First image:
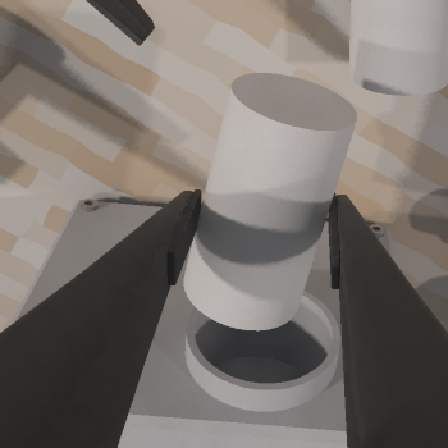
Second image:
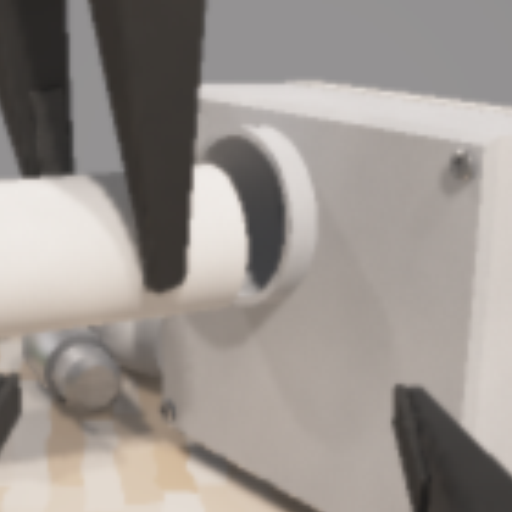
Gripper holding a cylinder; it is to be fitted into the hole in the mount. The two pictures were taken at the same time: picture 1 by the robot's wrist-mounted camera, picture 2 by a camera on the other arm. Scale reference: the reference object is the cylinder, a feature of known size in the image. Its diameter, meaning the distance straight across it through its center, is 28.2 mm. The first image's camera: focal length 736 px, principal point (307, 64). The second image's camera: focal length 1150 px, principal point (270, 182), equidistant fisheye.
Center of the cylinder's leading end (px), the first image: (242, 289)
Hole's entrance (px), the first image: (264, 329)
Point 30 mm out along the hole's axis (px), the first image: (275, 224)
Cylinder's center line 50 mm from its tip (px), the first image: (294, 101)
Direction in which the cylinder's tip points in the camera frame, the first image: [-0.26, 0.91, 0.32]
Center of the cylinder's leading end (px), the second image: (213, 236)
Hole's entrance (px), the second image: (235, 216)
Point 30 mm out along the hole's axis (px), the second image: (108, 228)
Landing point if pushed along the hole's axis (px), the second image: (253, 232)
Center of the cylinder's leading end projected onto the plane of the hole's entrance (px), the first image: (239, 321)

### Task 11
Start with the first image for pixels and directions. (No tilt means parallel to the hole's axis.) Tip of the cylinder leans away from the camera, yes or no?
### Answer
No

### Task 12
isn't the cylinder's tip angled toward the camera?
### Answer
yes

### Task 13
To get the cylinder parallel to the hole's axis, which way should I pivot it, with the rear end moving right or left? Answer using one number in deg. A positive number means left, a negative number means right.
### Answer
+9

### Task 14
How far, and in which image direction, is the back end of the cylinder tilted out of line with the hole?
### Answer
9° to the right

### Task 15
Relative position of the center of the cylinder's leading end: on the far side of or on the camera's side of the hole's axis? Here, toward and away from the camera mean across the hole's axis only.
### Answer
Far side
